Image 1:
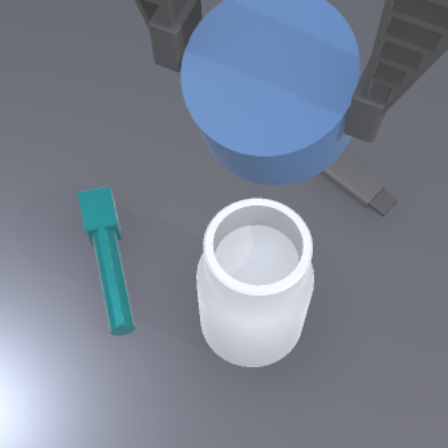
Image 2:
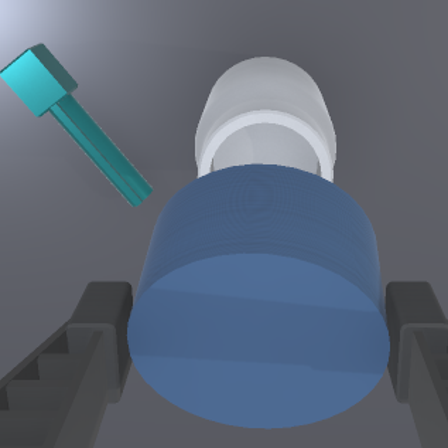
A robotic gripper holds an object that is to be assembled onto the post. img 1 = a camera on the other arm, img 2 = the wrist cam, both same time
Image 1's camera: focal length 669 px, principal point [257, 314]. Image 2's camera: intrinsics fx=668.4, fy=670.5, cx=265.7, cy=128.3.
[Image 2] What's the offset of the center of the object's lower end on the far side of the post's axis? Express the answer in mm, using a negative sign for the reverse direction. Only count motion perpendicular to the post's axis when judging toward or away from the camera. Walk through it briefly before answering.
Image 2: leading end at [264, 253], post at [265, 177]
Image 1: leading end at [277, 109], post at [258, 244]
Let g be the gap along the axis, d the offset away from image 2's camera, and s the offset to the right in image 2
s ≈ -0.3 mm
In image 2 it looks 17.5 mm out along the axis: 0.33 g + 0.94 d = 17.5
In image 1 it looks 43.8 mm out along the axis: 0.48 g - 0.83 d - 0.28 s = 43.8
Solving: g = 76.7 mm, d = -8.3 mm
=> -8.3
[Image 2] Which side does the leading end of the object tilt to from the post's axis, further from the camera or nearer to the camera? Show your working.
If it were straight, the object would be seen about 26° from end-on
It's seen about 44° from end-on
Its back end leans 44 - 26 = 18° further from the camera, so its leading end points nearer to the camera
=> nearer
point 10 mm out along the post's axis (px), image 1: [259, 232]
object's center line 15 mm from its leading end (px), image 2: [260, 304]
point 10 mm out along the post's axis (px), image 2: [265, 187]
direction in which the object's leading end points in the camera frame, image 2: [0.05, -0.55, 0.84]
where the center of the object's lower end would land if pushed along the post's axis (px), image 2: [264, 152]
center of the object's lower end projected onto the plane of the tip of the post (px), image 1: [265, 227]
